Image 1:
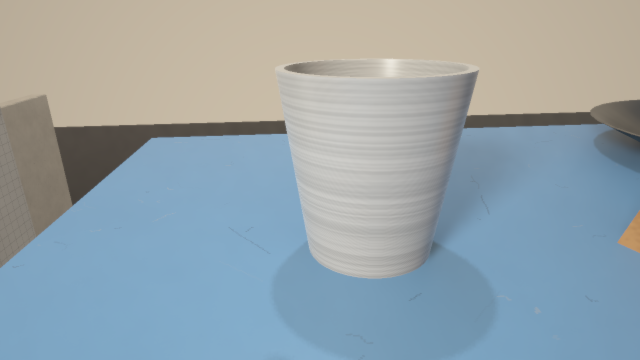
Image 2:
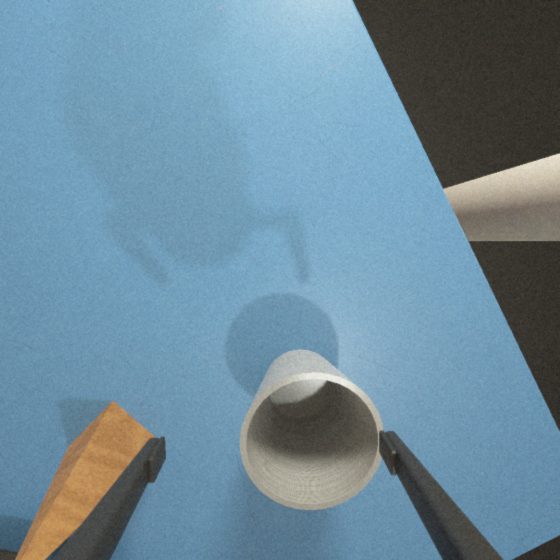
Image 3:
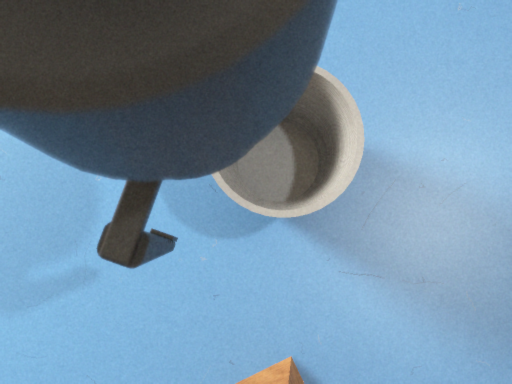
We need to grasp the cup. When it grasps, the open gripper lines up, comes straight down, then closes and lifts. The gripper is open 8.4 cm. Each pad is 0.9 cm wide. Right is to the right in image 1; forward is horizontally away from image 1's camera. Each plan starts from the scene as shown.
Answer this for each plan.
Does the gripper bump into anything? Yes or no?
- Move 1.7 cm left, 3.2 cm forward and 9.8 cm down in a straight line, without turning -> Yes
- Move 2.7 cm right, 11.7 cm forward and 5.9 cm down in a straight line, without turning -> No
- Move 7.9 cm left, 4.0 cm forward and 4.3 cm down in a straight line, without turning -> No
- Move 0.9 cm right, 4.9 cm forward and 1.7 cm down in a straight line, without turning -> No
